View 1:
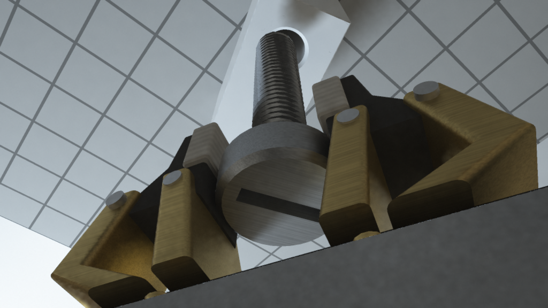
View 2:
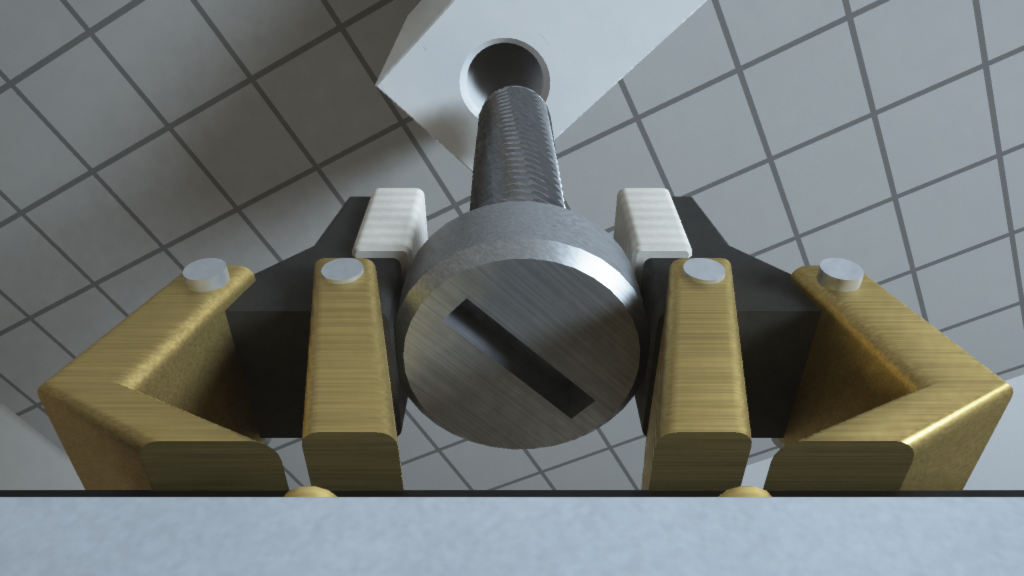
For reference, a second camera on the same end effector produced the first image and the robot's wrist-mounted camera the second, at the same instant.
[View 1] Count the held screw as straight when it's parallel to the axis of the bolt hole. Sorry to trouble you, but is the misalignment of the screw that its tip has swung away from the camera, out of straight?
No
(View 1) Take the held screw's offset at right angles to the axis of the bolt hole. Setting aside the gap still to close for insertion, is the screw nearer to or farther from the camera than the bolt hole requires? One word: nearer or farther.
nearer
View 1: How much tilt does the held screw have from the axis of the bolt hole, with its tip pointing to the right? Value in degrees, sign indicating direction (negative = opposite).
-0.8
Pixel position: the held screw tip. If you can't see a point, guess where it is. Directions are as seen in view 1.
[275, 50]
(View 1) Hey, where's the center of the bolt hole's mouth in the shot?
[284, 51]
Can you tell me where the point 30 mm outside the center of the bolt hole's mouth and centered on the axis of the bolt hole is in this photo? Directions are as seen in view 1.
[286, 79]
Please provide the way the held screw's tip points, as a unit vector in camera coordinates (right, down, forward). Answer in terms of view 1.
[-0.02, -0.61, 0.79]
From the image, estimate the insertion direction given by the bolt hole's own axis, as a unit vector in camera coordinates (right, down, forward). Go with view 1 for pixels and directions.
[0.00, -0.56, 0.83]
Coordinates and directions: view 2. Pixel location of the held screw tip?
[514, 120]
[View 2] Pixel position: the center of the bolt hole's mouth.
[504, 83]
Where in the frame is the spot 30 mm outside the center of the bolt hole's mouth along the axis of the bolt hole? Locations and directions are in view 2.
[503, 135]
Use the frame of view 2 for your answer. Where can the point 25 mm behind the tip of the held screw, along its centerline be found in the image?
[515, 162]
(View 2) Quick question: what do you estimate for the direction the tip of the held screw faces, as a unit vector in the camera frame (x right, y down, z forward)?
[-0.01, -0.52, 0.86]
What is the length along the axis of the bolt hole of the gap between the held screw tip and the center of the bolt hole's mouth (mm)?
9.4
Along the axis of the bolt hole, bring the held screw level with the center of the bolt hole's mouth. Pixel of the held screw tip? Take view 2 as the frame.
[514, 104]
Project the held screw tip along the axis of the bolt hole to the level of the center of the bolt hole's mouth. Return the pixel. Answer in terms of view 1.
[275, 42]
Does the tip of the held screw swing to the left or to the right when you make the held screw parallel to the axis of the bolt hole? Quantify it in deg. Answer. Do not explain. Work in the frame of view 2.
0.3 deg right
